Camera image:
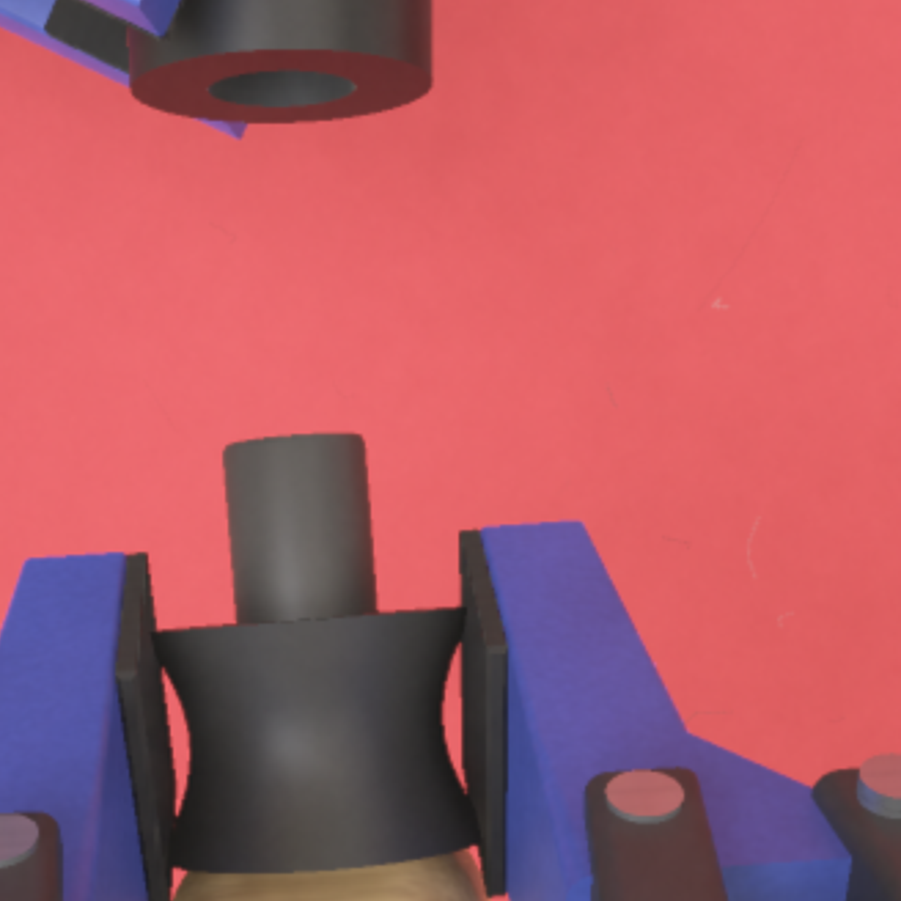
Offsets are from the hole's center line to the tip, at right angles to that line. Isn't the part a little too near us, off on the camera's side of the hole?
Yes

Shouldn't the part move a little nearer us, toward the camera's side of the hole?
No

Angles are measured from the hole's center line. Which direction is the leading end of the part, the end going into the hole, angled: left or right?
left

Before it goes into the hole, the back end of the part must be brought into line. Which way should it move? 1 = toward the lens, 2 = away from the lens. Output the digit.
2

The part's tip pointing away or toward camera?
away

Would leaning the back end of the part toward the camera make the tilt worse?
Yes
